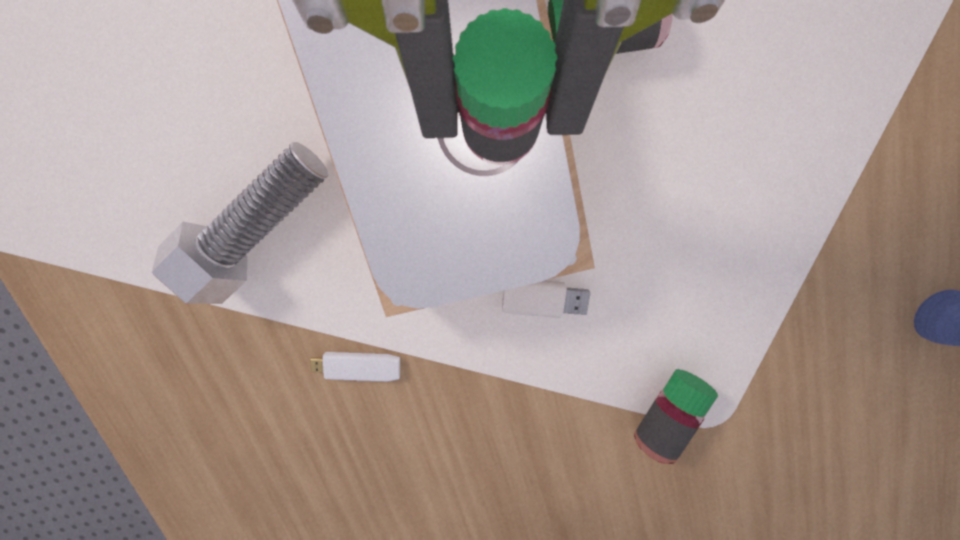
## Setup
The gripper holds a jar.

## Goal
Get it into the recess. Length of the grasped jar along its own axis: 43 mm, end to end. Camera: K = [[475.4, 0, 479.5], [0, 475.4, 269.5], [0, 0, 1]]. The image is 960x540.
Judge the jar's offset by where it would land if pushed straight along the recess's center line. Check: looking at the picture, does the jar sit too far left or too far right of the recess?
Too far right

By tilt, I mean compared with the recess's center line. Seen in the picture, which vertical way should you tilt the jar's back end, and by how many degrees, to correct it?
Down, 22°
